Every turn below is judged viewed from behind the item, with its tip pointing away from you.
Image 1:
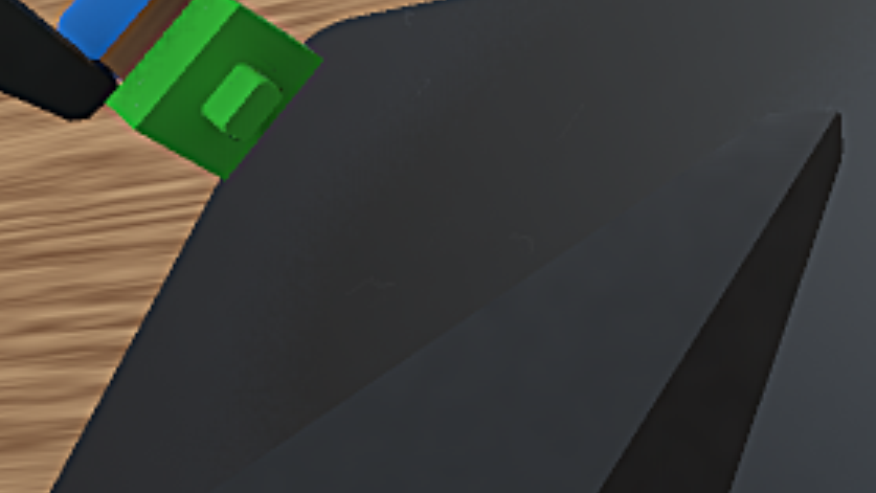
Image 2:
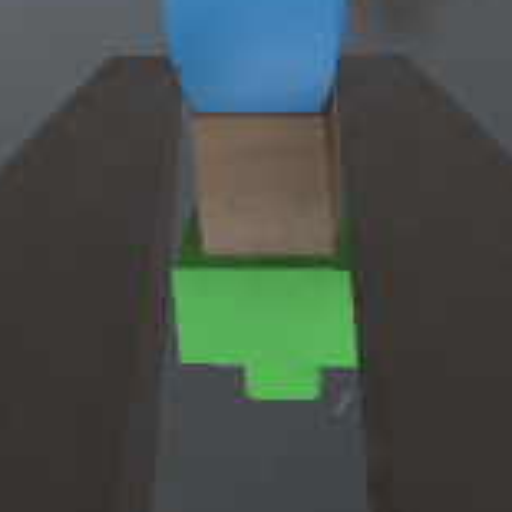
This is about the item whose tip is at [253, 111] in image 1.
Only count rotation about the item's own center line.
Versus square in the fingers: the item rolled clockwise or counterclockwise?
clockwise
